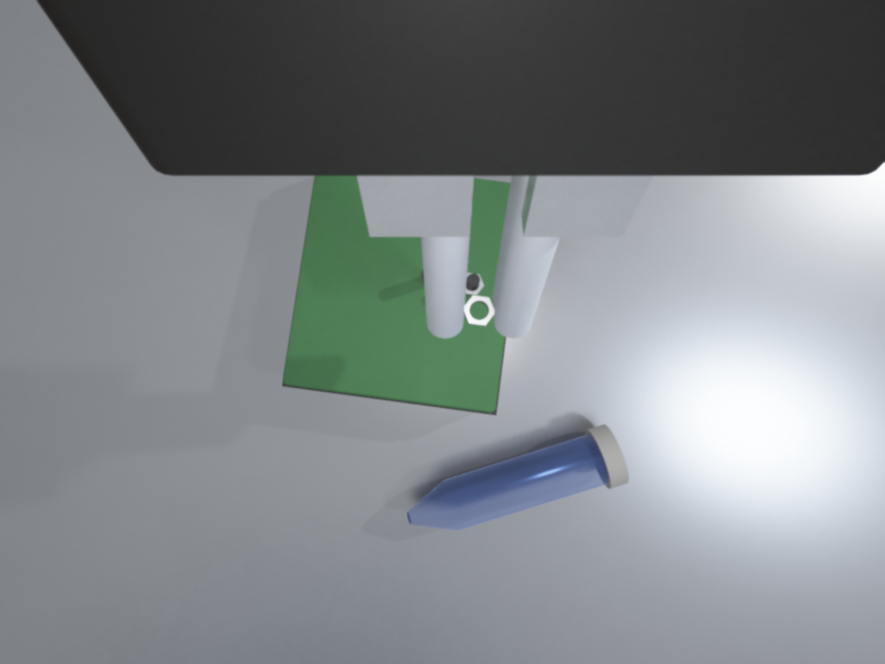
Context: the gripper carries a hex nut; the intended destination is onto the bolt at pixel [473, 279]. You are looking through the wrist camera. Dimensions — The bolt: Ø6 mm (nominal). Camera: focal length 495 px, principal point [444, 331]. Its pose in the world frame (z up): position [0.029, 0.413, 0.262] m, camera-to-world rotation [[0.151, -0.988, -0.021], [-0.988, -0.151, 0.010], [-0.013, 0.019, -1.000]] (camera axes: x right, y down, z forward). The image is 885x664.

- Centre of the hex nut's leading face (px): [478, 311]
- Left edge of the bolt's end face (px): [466, 279]
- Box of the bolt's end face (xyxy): [466, 273, 479, 286]
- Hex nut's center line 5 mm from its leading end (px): [479, 310]
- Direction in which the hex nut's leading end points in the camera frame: [0.00, 0.07, 1.00]
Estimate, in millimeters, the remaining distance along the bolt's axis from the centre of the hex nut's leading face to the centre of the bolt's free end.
Can't tell exactly from nearly end-on: probably 29 to 52 mm. A look from the side would settle it.
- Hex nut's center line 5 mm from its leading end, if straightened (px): [479, 310]
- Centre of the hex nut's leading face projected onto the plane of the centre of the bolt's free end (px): [471, 322]
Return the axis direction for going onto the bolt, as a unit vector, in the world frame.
[-0.09, 0.00, -1.00]
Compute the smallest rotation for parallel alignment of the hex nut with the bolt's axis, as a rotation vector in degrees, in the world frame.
[0, 0, 0]
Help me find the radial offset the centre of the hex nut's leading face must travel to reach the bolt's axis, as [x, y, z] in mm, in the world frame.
[18.4, 2.1, -1.7]
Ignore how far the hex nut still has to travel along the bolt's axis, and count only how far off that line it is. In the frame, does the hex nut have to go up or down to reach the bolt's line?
It has to go up in the frame.
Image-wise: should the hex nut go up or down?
Up
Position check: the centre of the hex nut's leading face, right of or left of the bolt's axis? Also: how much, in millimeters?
Left, 0.7 mm
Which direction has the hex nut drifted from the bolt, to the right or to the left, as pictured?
It has drifted to the left.
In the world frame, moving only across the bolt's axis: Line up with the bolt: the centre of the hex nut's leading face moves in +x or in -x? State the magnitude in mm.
+x, 18.4 mm
